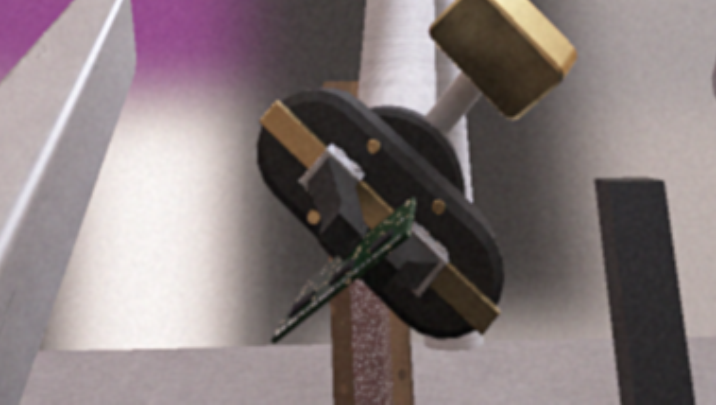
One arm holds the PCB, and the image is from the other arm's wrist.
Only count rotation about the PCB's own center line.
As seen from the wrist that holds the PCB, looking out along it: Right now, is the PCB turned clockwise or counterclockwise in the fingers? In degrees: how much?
counterclockwise, 12 degrees
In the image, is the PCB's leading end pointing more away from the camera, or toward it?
toward
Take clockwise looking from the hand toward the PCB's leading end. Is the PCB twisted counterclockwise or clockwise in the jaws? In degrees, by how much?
counterclockwise, 12 degrees
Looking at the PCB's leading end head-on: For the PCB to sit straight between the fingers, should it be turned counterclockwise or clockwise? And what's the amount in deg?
counterclockwise, 12 degrees
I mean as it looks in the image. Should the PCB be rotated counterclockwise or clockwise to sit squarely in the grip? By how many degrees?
counterclockwise, 12 degrees
